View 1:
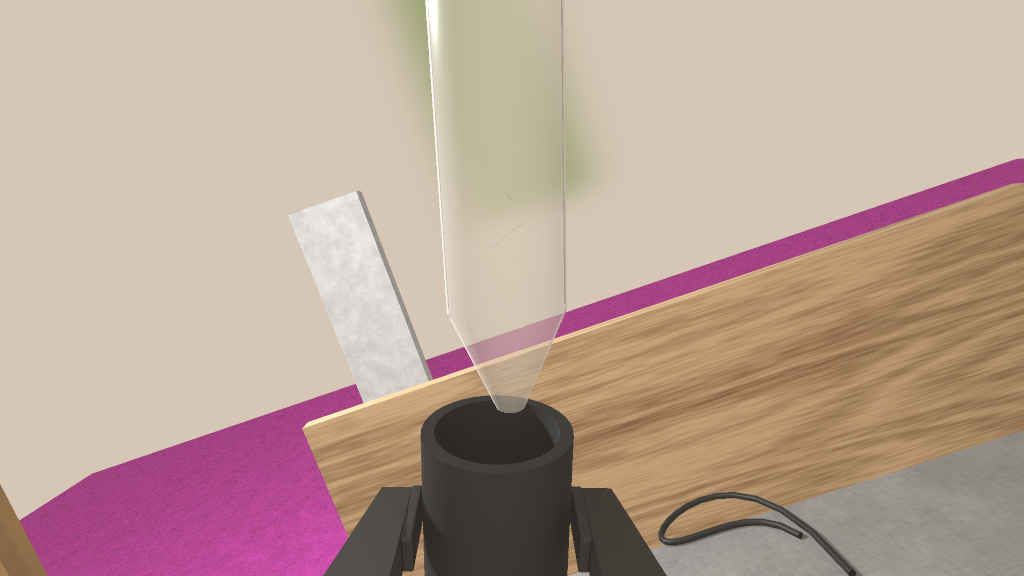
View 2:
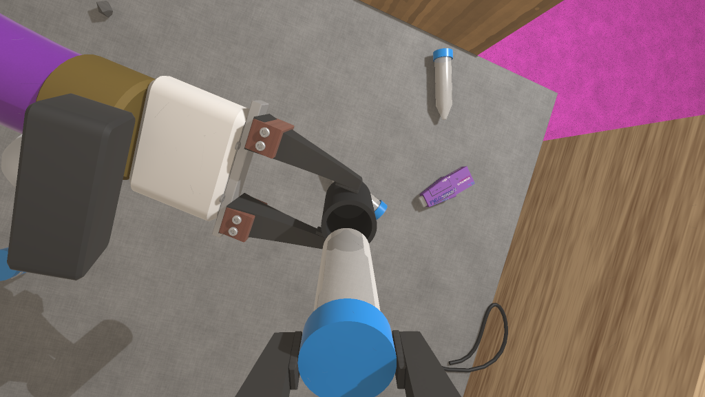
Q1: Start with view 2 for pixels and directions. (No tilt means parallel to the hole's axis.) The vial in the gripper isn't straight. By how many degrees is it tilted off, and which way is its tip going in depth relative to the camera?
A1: 3°, tip away from the camera

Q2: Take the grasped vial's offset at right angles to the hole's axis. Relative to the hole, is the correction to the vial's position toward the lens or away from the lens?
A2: Toward the lens

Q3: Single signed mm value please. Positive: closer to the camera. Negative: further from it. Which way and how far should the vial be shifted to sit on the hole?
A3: 2

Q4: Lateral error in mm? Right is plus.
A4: -2 mm

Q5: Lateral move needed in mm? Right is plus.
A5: 2 mm

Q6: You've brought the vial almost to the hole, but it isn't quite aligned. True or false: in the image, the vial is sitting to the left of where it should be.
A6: True
